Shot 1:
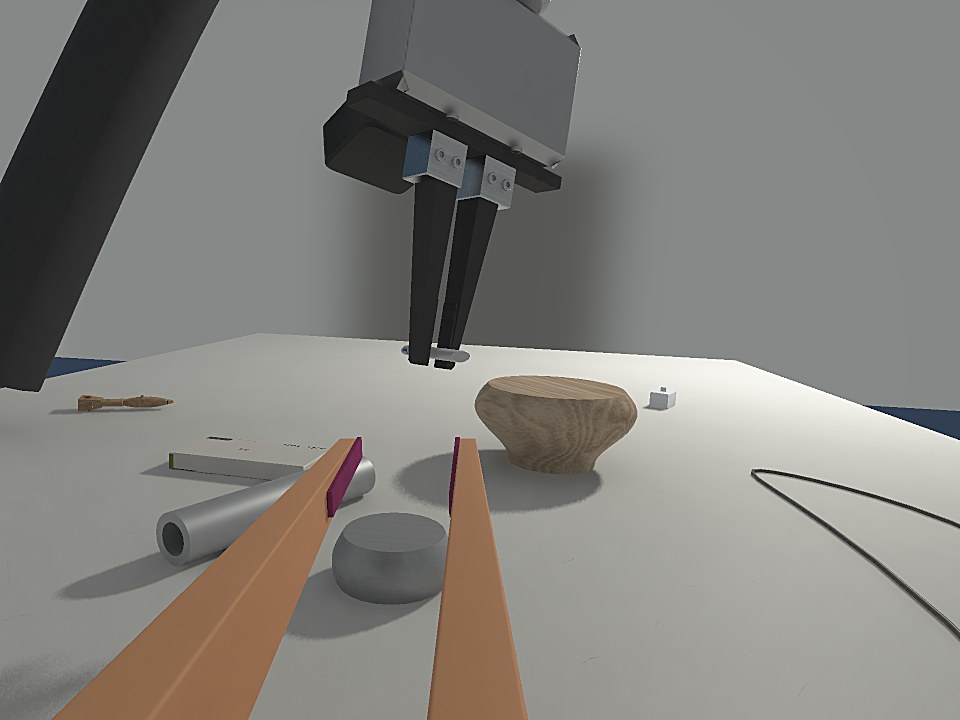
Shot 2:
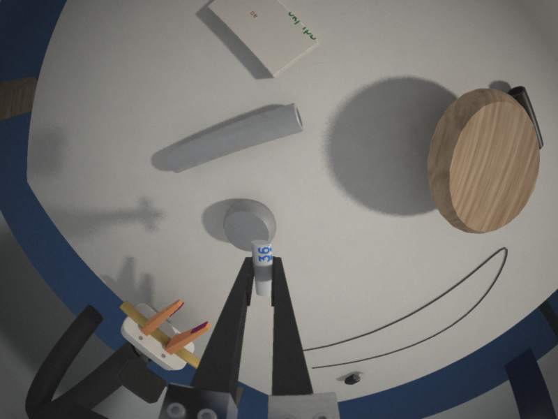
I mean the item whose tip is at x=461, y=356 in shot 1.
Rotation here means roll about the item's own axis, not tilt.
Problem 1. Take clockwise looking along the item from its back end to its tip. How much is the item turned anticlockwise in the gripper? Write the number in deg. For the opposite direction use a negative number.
-10.4
